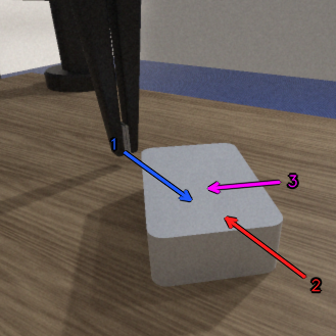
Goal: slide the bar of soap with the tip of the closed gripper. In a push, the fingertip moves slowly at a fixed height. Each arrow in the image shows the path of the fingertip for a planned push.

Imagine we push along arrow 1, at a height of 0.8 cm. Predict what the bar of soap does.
It slides along with almost no turn.

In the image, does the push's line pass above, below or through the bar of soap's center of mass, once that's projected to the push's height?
Through it

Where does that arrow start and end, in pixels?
From (125, 152) to (189, 199)
